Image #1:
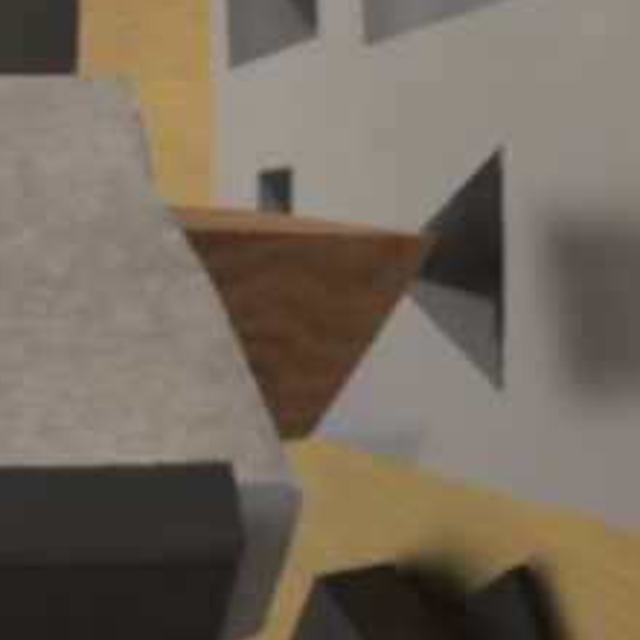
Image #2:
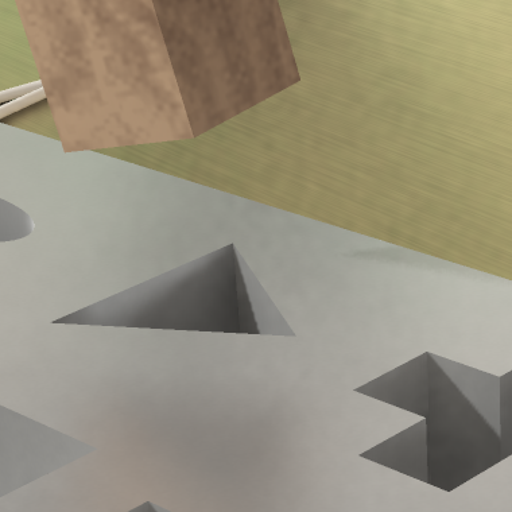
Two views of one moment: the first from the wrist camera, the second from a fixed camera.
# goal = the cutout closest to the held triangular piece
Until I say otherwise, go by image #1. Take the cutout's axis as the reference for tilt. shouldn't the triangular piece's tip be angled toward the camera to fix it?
yes
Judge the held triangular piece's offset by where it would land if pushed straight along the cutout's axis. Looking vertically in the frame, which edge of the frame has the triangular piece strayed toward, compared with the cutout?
The bottom edge
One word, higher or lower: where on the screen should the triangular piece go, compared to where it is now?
higher
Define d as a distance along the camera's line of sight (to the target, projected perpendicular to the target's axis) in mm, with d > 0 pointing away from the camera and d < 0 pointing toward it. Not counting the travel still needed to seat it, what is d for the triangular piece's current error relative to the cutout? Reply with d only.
-1
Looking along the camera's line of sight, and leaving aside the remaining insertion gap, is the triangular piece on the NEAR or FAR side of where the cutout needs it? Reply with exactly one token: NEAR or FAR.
NEAR
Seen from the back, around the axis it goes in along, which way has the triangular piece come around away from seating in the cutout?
Clockwise
